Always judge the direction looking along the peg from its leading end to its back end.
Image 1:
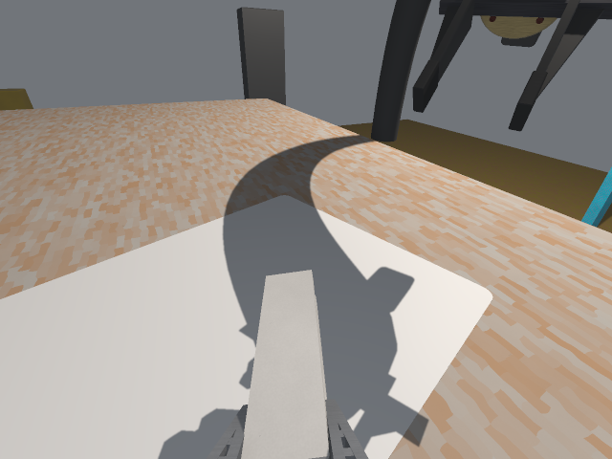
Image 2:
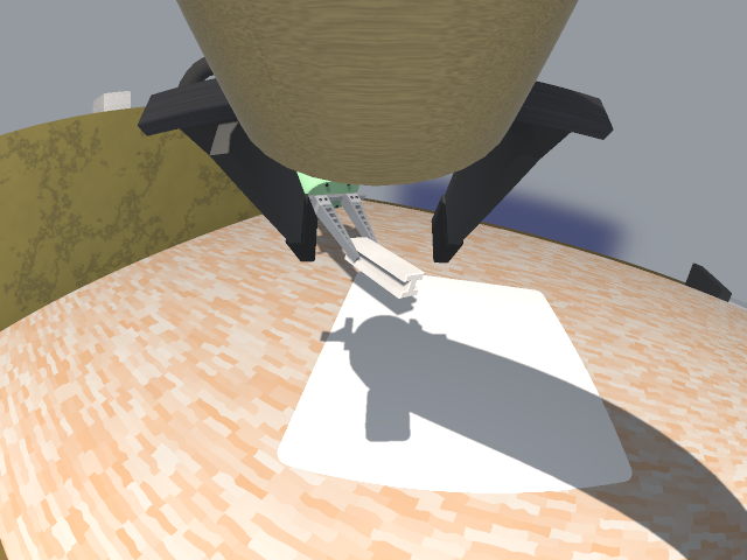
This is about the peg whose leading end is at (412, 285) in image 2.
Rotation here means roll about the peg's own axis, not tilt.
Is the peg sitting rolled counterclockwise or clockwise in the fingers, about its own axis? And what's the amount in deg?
clockwise, 6 deg
